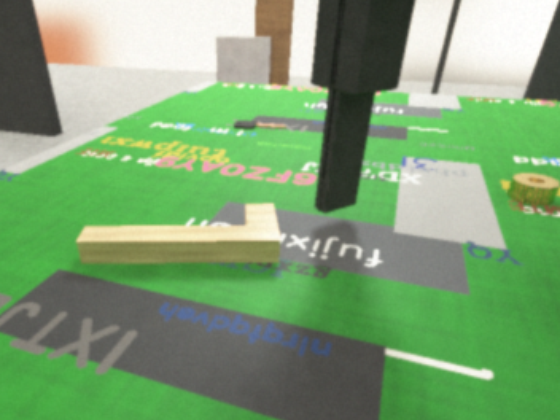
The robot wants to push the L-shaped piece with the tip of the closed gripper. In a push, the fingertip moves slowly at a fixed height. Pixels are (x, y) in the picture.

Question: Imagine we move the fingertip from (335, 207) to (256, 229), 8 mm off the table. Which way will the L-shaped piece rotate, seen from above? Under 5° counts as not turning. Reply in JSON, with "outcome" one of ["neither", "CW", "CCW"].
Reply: {"outcome": "neither"}
